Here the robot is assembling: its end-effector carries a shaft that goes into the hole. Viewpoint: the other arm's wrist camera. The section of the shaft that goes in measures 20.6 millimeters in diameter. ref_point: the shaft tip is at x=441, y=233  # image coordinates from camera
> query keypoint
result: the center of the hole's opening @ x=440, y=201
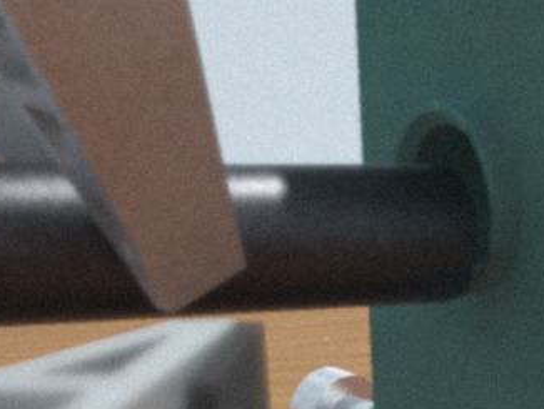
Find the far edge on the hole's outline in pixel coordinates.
x=403, y=207
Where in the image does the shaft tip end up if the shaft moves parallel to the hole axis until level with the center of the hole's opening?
x=455, y=231
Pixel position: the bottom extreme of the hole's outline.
x=452, y=275
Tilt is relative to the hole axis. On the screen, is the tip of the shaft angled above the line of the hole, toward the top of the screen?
No
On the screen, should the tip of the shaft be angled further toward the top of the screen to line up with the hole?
Yes
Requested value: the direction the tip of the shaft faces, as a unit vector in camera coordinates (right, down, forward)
[0.80, -0.09, 0.59]
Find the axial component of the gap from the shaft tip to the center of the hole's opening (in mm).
2.5 mm
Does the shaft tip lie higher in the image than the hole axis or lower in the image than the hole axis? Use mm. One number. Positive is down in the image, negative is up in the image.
4.9
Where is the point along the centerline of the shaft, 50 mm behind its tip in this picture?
x=109, y=242
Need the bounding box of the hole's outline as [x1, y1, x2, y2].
[401, 124, 482, 275]
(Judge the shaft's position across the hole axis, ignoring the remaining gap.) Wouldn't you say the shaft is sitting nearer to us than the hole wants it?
Yes
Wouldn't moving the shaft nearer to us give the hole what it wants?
No
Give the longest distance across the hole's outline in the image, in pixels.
152 px
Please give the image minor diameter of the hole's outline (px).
78 px
